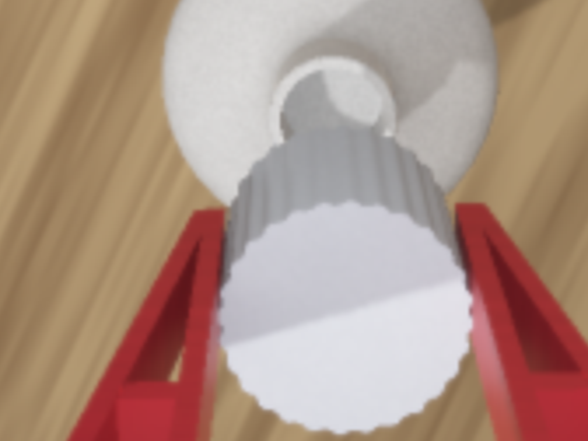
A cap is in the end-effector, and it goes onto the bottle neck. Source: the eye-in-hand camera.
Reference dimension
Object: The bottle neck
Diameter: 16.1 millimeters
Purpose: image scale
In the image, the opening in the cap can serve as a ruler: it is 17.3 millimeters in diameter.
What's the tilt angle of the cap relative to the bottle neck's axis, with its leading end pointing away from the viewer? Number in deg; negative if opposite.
-8.1

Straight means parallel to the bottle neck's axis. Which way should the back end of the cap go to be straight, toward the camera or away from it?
Toward the camera, by 8.1°.

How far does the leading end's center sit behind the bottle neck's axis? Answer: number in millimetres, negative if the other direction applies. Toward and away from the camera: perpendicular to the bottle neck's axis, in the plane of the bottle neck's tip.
3.2

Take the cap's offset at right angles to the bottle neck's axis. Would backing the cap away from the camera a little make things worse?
Yes

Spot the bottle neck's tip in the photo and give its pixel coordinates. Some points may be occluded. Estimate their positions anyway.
[333, 120]

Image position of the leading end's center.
[338, 229]

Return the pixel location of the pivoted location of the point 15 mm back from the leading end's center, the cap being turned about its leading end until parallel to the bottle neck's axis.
[342, 295]

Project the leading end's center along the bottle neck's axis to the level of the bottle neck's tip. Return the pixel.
[334, 146]

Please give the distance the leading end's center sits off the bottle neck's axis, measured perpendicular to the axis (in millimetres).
3.2 mm
